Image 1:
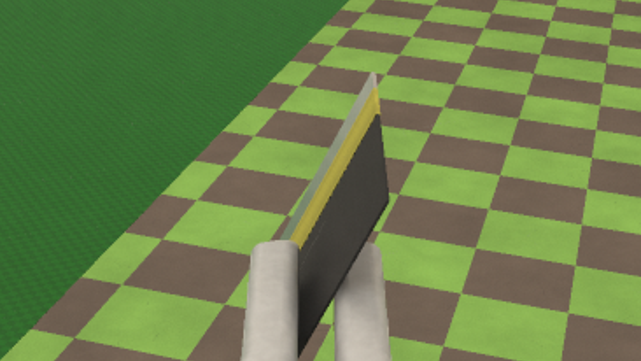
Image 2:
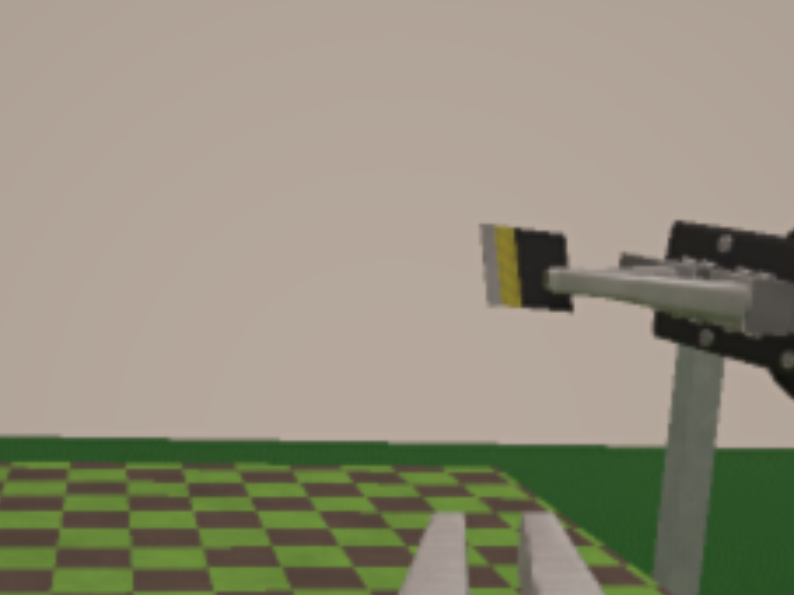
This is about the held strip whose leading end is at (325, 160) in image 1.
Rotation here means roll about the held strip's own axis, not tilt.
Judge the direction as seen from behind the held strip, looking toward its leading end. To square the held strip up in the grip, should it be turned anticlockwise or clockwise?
anticlockwise
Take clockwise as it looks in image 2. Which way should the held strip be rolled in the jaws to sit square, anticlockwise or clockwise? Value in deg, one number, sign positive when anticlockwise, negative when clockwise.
-26.1
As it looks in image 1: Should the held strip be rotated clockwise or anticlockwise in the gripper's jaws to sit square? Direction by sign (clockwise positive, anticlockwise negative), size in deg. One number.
-26.1
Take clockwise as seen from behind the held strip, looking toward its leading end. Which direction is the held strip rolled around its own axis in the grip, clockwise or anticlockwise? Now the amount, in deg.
26.1° clockwise
